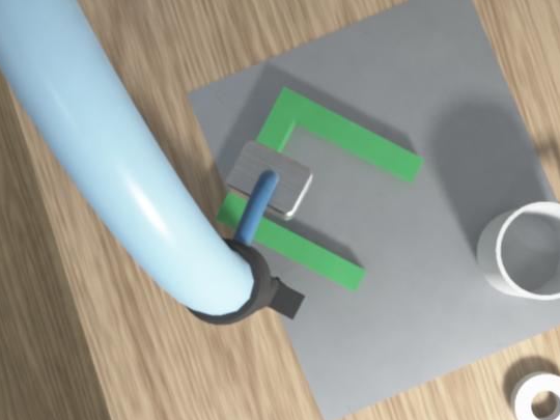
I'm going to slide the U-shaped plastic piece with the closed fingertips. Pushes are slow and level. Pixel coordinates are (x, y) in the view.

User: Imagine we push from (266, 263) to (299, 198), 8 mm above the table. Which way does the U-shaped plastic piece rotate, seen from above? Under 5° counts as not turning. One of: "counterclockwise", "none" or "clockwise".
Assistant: none
